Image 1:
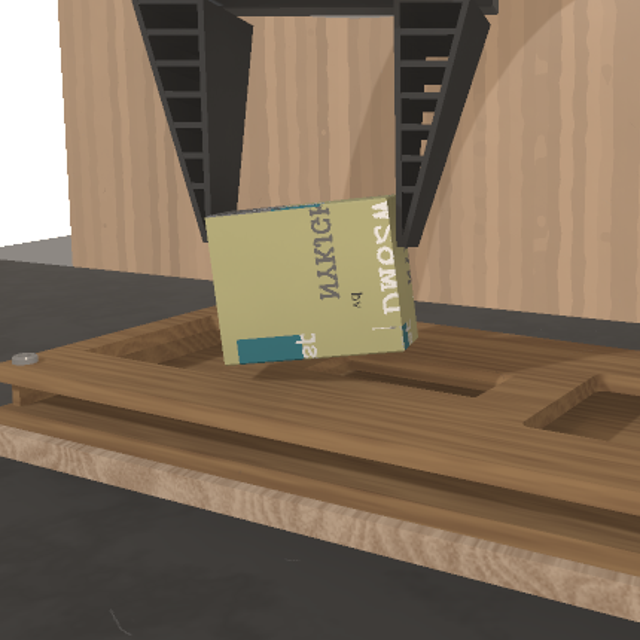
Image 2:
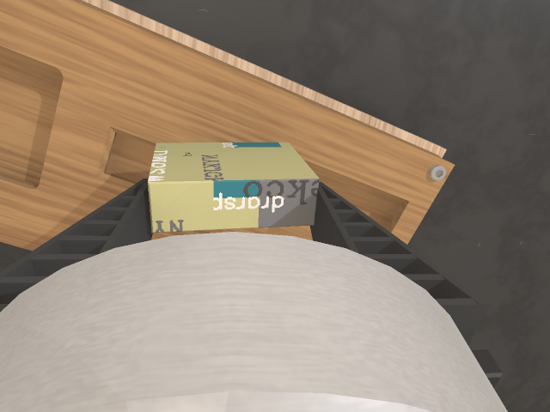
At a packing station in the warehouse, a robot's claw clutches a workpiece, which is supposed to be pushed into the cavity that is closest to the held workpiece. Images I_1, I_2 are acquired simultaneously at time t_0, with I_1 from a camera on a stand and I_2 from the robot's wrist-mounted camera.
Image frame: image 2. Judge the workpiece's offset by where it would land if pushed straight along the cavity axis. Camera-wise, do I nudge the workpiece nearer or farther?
farther
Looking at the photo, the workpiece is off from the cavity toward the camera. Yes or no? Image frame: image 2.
Yes
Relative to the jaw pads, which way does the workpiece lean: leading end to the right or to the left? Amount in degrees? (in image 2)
6.7° left
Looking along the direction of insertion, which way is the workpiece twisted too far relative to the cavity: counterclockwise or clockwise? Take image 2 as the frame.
counterclockwise
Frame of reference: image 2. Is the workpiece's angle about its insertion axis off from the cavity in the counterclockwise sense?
Yes.
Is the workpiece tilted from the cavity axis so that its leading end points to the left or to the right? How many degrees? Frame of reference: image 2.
7.0° left
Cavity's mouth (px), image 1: (407, 372)
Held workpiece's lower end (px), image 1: (323, 352)
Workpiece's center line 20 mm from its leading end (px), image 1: (313, 277)
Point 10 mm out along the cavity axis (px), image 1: (407, 336)
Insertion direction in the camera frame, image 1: [0.00, 0.99, 0.14]
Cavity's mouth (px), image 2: (172, 177)
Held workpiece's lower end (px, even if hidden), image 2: (224, 162)
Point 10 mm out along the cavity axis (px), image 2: (168, 186)
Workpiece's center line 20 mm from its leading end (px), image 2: (230, 181)
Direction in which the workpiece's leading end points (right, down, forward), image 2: [-0.20, -0.41, 0.89]
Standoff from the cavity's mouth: 7.1 mm
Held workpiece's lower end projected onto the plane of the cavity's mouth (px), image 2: (225, 157)
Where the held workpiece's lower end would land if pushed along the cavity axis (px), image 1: (323, 378)
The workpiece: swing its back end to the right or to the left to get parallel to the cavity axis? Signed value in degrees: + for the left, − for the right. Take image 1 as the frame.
-5.9
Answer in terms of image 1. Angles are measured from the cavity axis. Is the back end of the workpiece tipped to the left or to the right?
left
